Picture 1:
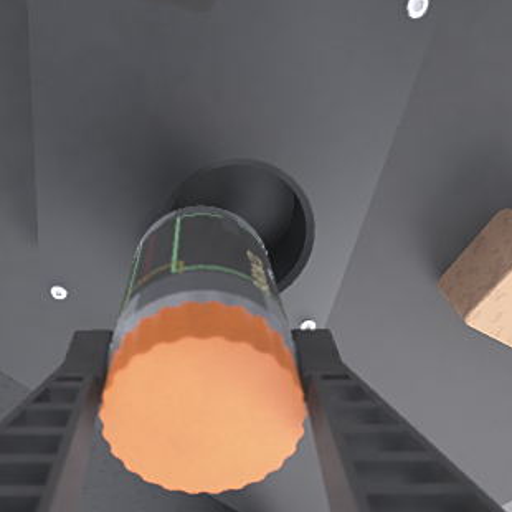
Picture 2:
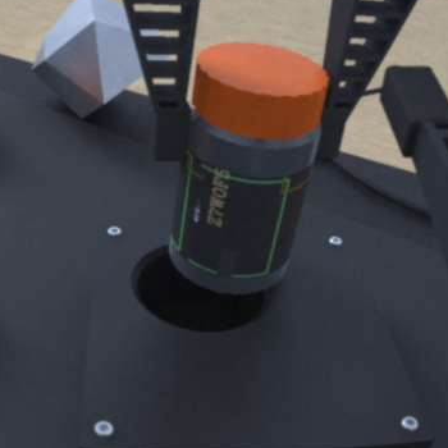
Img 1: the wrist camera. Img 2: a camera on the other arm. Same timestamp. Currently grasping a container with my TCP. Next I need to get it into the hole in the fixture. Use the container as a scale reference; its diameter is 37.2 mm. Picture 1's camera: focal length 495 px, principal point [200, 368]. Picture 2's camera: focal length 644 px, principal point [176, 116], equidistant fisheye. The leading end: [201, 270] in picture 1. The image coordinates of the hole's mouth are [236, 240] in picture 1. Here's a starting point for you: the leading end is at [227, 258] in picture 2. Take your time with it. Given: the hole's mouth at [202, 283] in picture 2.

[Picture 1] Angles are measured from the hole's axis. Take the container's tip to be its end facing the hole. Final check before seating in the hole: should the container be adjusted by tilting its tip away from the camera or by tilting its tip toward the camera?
It should be adjusted by tilting its tip 3° toward the camera.
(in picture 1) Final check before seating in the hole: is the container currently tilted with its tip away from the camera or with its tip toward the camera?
It is tilted with its tip 3° away from the camera.
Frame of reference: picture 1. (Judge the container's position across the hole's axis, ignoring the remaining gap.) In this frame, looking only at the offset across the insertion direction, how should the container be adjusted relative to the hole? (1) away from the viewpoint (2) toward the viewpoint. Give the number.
2
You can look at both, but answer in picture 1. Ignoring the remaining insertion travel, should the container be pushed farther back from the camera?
No.
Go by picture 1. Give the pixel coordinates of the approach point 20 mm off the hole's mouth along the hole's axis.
[241, 273]
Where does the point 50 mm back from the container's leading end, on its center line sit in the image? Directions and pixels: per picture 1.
[202, 373]
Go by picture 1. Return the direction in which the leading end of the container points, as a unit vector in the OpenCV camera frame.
[0.00, -0.57, 0.82]
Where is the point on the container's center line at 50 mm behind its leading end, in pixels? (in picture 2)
[254, 117]
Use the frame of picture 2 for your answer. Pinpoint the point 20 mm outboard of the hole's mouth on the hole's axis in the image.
[210, 229]
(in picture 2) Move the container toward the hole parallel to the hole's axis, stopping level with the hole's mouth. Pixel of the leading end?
[226, 266]
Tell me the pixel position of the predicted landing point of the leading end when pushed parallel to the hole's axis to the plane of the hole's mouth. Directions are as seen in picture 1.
[201, 265]
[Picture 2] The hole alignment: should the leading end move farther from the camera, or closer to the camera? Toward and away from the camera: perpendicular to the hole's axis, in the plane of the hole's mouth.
Closer
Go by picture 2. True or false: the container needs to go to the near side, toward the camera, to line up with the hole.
True
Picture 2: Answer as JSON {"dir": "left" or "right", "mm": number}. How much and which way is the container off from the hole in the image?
{"dir": "right", "mm": 6.6}
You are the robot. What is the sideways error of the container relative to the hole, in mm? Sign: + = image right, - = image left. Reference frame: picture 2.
+6.6 mm
